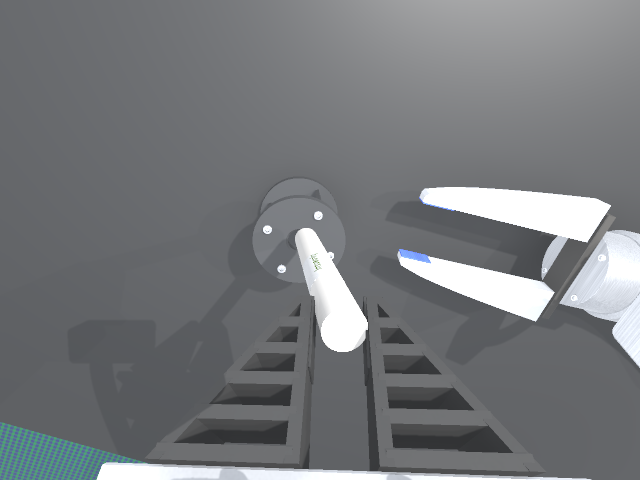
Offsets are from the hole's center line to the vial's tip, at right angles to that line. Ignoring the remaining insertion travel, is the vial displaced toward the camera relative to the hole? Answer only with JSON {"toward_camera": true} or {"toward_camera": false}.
{"toward_camera": true}
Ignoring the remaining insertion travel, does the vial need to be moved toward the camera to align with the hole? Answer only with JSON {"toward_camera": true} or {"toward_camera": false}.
{"toward_camera": false}
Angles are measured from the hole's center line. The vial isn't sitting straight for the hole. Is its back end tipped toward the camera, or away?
Toward
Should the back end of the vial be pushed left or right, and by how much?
Left, 4.5°
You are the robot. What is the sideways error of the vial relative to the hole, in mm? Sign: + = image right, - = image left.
+4 mm
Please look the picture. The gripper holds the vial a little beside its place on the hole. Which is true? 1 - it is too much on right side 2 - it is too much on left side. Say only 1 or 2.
1
